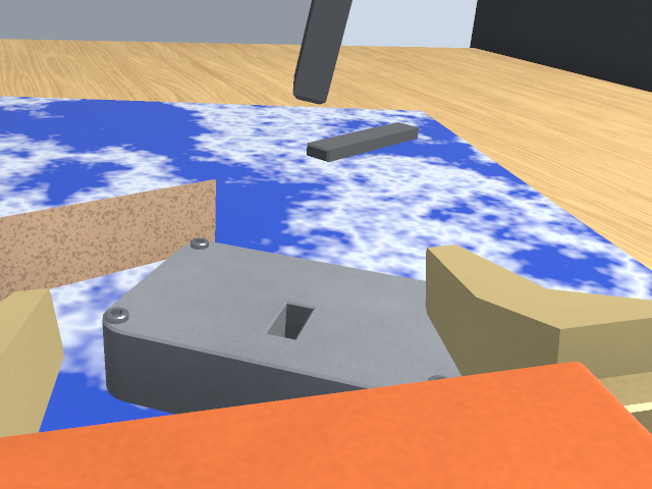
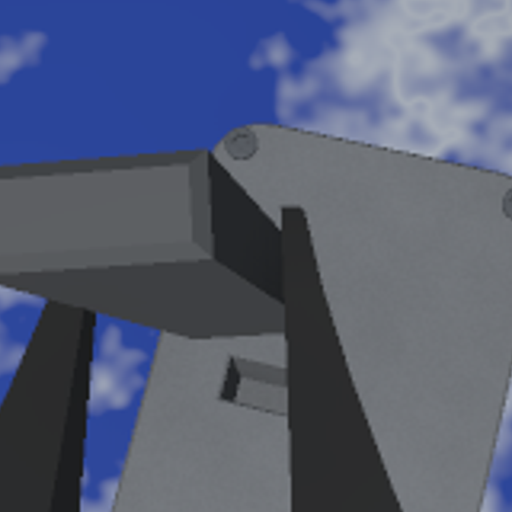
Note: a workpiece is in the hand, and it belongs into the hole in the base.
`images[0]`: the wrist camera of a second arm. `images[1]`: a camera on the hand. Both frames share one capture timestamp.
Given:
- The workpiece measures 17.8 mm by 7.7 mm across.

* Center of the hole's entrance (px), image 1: (290, 319)
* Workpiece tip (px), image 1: (308, 93)
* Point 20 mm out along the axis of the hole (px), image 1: (295, 252)
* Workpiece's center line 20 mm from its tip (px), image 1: (329, 8)
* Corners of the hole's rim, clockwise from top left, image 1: (286, 301), (313, 307), (294, 338), (265, 332)
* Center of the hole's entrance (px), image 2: (274, 387)
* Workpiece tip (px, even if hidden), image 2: (257, 307)
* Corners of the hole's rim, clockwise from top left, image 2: (231, 354), (329, 378), (318, 421), (219, 397)
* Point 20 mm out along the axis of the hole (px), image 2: (266, 365)
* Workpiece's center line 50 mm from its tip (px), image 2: (197, 274)
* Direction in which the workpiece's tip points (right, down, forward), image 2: [0.15, 0.04, 0.99]
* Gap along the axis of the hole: 61.2 mm
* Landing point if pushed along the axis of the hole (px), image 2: (283, 390)
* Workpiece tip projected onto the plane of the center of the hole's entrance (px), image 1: (292, 316)
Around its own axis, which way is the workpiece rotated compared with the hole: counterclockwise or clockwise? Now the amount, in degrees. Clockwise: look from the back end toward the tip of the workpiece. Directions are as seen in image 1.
Counterclockwise, 17°
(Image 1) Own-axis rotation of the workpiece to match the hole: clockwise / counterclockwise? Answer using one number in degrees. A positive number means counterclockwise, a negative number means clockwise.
-17
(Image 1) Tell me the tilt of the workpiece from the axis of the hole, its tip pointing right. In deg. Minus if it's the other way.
-10
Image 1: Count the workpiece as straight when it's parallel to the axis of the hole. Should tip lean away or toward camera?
toward
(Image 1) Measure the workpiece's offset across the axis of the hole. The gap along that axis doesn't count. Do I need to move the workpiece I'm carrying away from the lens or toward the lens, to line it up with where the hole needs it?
I need to move it toward the lens.
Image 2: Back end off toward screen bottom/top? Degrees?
Toward screen bottom, 10°
